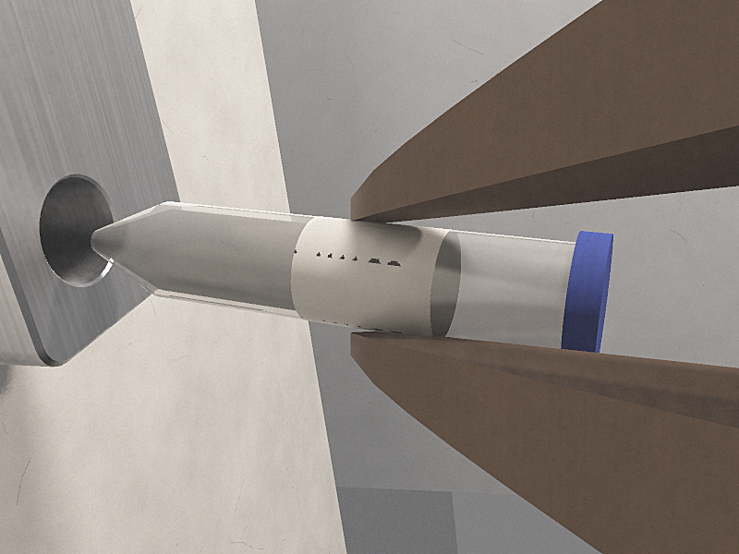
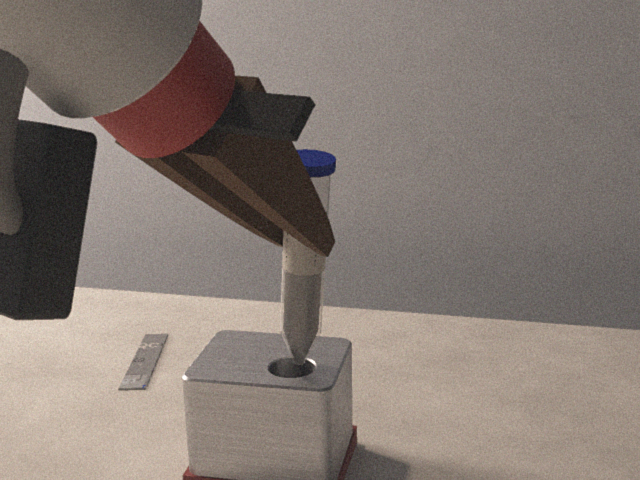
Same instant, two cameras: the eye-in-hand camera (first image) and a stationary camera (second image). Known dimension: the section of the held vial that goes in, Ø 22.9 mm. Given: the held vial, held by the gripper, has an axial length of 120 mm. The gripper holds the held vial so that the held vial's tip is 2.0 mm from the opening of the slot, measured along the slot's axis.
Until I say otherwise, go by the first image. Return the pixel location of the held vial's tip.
(98, 240)

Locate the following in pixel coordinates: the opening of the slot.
(81, 230)

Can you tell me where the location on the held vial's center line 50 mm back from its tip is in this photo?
(276, 263)

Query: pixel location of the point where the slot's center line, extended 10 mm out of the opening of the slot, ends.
(116, 230)

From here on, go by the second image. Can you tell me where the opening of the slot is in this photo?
(292, 366)

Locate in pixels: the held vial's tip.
(299, 362)

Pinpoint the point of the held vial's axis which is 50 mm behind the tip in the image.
(303, 282)

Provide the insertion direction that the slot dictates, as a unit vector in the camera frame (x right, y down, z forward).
[0.02, 0.95, 0.30]

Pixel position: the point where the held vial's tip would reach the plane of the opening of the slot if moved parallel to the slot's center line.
(299, 365)

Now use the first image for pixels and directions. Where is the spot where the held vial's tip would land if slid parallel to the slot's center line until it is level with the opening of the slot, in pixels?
(92, 240)

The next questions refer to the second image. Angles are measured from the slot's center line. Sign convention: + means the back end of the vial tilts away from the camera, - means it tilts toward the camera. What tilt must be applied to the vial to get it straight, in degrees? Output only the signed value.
+6

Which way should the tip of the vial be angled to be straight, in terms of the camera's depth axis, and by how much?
Toward the camera, 6°

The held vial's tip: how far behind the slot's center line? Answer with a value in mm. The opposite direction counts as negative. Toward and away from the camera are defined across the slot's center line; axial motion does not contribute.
1.5

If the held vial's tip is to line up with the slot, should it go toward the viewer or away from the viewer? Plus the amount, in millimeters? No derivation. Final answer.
Toward, 1.5 mm

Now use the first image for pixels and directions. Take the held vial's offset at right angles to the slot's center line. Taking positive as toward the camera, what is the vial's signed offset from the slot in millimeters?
-3.6 mm

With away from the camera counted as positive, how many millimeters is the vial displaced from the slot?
3.6 mm
